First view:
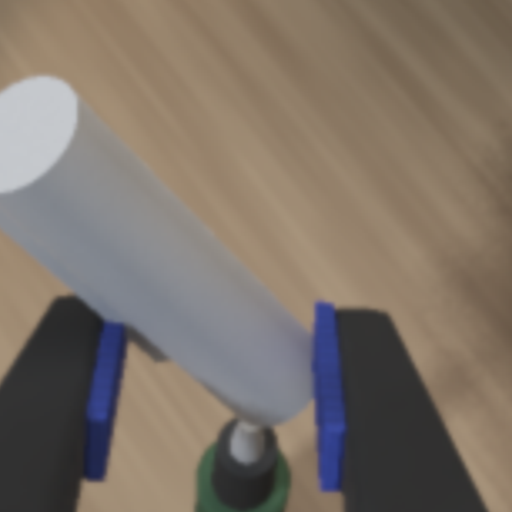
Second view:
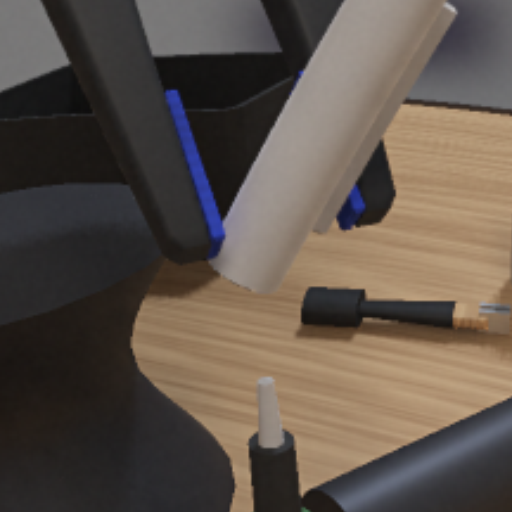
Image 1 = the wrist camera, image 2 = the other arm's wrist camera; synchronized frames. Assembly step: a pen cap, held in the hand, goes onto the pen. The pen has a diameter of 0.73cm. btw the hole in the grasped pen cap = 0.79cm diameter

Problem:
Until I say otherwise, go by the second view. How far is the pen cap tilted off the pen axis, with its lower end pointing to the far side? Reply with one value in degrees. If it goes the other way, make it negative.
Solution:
0

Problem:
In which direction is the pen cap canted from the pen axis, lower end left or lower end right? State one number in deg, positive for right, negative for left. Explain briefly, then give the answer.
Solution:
Lower end at (242, 273)
30 mm back along its center line: (358, 63)
If it were straight, that would be at (221, 37)
The difference has a component of 135.4 px right
At about 8.79 px/mm, that's 135.4 / 8.79 = 15.4 mm
Its top leans asin(15.4 / 30) = 31° that way, so its lower end points left
Final answer: -31
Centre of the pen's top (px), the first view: (250, 420)
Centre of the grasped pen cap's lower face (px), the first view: (275, 376)
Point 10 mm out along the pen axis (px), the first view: (253, 393)
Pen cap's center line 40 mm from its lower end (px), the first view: (37, 151)
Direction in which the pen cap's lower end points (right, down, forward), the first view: [0.44, 0.59, 0.68]
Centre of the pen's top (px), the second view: (265, 380)
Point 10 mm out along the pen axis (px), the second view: (259, 314)
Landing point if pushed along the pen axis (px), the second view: (252, 383)
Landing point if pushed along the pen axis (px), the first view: (268, 423)

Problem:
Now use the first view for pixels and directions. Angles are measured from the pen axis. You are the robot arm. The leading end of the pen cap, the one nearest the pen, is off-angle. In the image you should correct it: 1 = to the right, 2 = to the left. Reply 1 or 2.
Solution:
2

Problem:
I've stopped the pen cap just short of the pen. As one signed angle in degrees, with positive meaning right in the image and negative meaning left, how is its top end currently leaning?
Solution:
-29°

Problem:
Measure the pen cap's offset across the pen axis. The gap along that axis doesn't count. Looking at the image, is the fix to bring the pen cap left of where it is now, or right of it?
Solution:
The fix is to bring it left.

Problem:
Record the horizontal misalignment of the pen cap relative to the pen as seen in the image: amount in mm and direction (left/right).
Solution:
1.8 mm right
